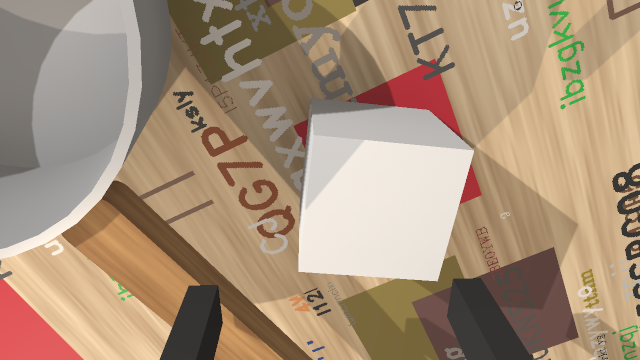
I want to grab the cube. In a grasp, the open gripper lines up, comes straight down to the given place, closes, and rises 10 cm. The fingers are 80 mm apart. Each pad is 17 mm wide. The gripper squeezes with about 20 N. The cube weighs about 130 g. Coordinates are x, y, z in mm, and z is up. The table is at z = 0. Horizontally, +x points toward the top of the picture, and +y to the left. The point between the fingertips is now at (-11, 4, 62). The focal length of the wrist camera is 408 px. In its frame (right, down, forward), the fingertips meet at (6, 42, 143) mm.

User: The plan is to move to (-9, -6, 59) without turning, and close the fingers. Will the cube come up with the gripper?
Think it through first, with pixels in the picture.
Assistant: Open fingertips: (251, 290) and (474, 284)
Their height above the table: 59 mm
Way in: clear.
Between the pads: nothing. They close 6 mm short of it.
Answer: No.

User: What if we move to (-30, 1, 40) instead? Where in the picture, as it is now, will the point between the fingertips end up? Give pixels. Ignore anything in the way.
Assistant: (340, 299)

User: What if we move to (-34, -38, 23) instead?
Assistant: (420, 278)

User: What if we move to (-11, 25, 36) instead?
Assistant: (280, 256)
